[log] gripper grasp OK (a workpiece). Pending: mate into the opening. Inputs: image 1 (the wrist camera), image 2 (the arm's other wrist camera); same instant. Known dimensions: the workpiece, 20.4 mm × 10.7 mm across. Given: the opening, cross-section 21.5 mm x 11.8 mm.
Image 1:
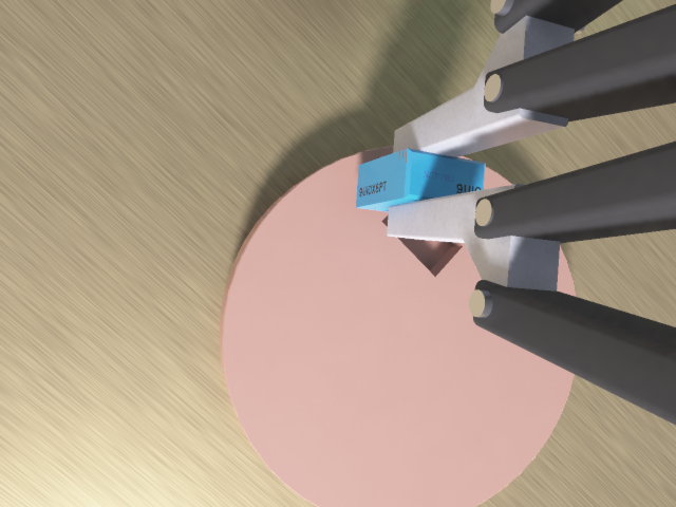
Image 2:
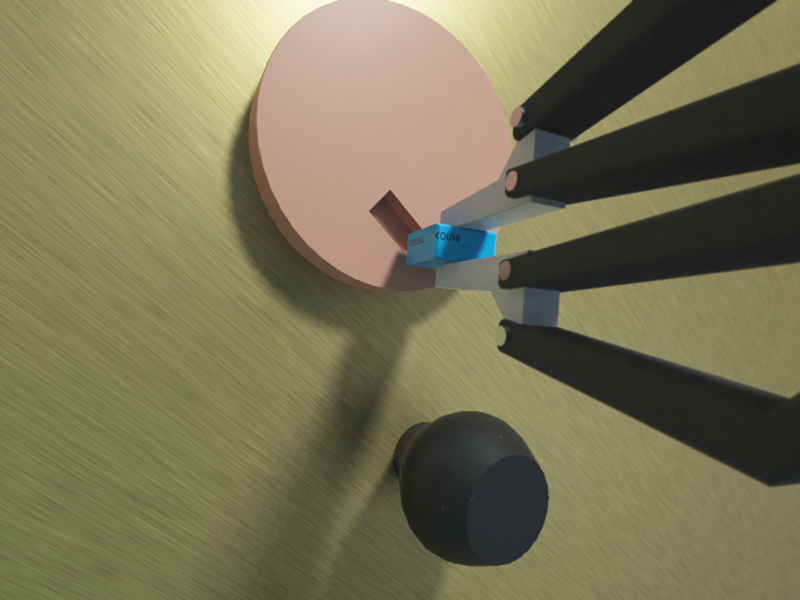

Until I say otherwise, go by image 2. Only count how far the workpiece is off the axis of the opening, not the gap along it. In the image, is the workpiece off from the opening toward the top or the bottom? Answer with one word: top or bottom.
bottom

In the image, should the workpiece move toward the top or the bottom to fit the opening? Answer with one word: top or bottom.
top

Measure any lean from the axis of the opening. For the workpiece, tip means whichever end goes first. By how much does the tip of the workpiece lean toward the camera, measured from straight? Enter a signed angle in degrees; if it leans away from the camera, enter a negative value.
-9°

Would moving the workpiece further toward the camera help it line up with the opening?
Yes

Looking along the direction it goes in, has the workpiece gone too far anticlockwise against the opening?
Yes

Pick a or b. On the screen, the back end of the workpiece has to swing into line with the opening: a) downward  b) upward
a
